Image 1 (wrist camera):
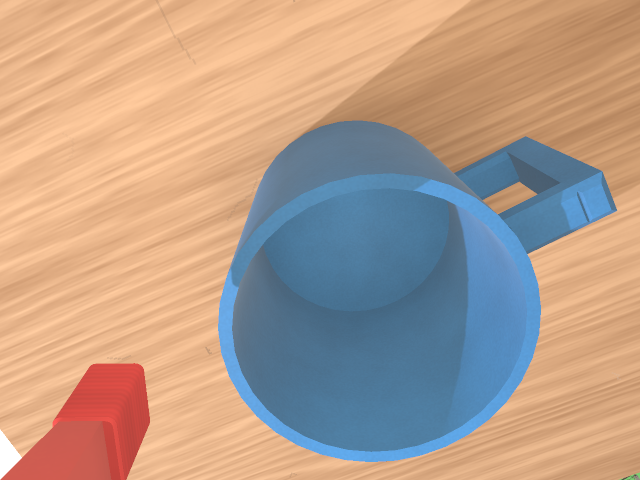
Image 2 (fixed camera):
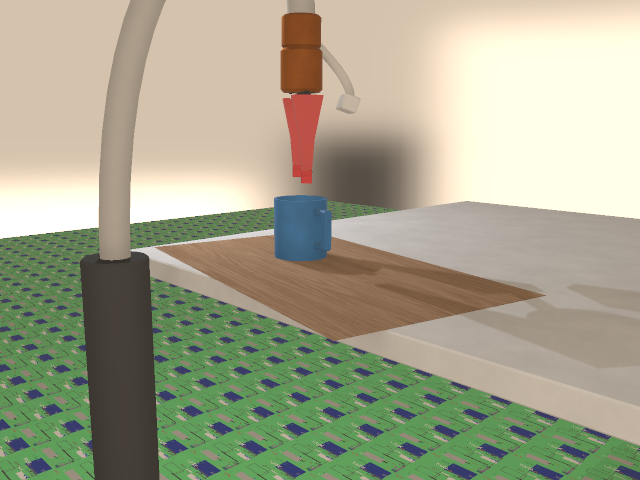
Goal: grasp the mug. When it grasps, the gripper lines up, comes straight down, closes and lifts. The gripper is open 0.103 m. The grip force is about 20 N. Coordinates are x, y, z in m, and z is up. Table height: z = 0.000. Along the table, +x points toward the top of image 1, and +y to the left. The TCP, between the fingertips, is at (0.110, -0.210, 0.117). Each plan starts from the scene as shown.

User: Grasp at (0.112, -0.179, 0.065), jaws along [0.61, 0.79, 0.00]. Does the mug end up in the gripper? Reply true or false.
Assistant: false

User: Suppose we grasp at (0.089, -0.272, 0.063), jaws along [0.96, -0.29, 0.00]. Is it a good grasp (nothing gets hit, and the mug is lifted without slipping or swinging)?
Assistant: No.

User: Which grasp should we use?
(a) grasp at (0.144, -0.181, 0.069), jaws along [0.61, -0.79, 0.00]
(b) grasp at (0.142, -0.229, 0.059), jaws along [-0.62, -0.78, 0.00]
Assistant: (b)

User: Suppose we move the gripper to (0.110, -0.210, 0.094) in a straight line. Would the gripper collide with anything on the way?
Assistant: No.

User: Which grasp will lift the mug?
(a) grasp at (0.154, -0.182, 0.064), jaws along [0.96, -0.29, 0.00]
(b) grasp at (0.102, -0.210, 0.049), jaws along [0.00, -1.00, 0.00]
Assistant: (b)

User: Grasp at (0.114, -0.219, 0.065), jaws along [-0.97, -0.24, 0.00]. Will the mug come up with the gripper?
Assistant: Yes

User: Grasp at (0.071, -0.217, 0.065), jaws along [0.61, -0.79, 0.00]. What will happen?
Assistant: It slips out as the fingers close.

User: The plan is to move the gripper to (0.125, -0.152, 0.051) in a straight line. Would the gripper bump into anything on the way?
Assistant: Yes

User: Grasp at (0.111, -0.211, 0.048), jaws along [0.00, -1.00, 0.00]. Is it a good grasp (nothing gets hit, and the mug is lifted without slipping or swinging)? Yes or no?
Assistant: Yes

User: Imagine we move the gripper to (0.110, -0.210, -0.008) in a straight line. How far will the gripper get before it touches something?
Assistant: About 0.118 m
